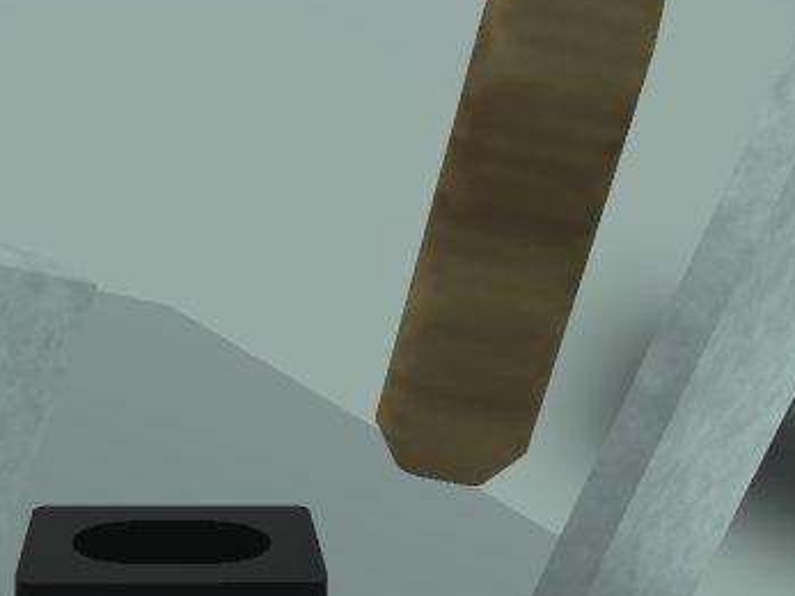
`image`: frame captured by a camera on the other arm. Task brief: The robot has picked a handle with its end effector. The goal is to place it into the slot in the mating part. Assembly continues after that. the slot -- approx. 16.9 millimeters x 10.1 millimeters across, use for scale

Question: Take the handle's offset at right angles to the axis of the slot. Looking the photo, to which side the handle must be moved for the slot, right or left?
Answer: Left

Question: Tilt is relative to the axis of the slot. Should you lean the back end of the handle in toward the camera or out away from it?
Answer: away

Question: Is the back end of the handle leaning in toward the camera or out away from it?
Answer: toward

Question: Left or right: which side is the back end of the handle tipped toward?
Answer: Right

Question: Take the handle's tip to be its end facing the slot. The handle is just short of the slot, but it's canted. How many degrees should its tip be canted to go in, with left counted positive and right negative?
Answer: -11°

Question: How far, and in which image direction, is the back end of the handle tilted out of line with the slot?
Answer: 11° to the right

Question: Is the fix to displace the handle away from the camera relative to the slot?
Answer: No

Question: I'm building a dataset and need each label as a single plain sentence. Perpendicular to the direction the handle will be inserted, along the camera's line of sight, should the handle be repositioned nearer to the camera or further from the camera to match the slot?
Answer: It should be repositioned nearer to the camera.

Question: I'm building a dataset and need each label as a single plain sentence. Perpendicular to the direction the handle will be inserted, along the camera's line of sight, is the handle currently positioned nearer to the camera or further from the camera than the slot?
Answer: It is positioned further from the camera.
